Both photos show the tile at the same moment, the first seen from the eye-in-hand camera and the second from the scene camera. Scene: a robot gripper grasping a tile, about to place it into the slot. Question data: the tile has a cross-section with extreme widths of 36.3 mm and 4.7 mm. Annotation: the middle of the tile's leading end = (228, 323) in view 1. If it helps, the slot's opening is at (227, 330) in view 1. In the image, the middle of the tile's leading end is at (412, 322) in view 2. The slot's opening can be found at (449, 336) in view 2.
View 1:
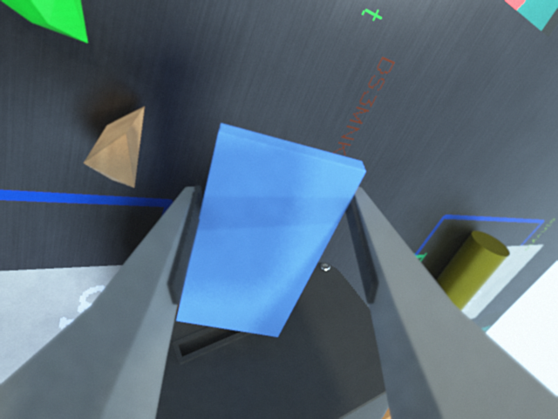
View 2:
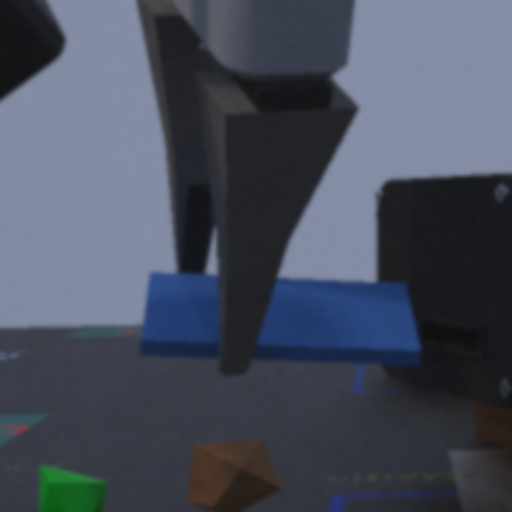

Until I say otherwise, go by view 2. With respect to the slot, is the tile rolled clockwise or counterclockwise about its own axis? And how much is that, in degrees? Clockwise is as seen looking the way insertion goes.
Clockwise, 27 degrees

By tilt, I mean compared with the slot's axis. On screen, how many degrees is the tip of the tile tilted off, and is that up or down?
6°, down

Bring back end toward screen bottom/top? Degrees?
Toward screen bottom, 6°

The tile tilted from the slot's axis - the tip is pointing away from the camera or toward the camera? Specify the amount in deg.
Toward, 15 degrees
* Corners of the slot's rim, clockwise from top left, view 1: (178, 344), (267, 307), (273, 317), (182, 356)
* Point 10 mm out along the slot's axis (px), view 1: (225, 316)
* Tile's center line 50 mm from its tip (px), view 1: (267, 220)
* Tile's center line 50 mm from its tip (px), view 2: (232, 315)
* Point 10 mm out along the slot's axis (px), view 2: (417, 338)
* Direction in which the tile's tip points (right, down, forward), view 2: [0.98, 0.07, 0.16]
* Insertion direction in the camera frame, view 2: [0.91, 0.04, 0.42]
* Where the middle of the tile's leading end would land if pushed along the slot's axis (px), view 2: (449, 320)
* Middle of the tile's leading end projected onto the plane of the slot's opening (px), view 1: (230, 340)
